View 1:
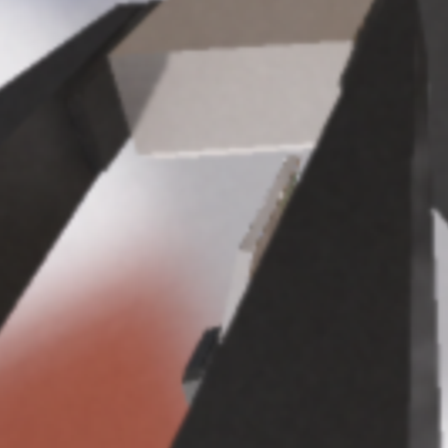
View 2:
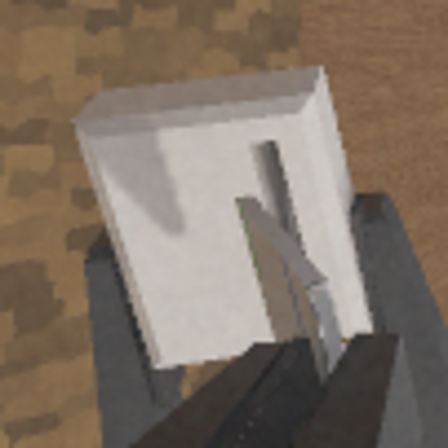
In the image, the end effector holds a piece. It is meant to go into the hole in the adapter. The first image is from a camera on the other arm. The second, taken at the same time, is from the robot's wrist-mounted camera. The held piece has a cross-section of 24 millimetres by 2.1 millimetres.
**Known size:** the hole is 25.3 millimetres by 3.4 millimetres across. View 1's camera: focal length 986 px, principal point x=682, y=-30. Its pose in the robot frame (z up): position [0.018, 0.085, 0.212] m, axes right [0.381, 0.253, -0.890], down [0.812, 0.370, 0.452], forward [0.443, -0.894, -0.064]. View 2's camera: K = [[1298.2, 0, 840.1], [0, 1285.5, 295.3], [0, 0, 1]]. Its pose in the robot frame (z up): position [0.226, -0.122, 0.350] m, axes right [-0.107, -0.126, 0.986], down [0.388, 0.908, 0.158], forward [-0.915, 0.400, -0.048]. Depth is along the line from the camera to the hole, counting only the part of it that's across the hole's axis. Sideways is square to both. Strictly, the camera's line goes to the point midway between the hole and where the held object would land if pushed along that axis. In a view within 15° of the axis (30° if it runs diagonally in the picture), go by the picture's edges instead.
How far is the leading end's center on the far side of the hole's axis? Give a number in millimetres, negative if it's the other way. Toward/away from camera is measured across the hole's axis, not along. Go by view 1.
0.1

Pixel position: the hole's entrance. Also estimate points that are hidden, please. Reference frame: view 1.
x=246, y=91

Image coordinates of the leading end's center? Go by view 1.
x=272, y=198

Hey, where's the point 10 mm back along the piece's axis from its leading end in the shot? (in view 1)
x=261, y=250

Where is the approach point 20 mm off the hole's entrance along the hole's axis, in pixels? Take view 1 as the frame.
x=273, y=206

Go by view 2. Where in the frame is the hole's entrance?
x=286, y=230

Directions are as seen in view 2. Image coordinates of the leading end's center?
x=268, y=286

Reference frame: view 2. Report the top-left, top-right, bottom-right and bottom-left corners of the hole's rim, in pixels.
x=248, y=143, x=276, y=139, x=321, y=311, x=295, y=315

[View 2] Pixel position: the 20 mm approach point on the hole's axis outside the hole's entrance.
x=267, y=291

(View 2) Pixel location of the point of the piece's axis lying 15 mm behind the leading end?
x=301, y=330

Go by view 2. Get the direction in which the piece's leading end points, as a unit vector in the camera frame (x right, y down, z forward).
[-0.58, -0.34, 0.74]

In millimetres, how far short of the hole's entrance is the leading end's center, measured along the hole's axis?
18.7 mm

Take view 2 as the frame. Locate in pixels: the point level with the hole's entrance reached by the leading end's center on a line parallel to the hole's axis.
x=286, y=229

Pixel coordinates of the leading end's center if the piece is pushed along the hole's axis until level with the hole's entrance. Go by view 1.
x=247, y=91

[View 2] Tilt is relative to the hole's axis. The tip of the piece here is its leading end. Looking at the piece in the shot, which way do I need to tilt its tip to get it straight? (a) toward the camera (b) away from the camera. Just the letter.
a

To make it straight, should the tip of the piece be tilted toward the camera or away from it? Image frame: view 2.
The tip should be tilted 10° toward the camera.
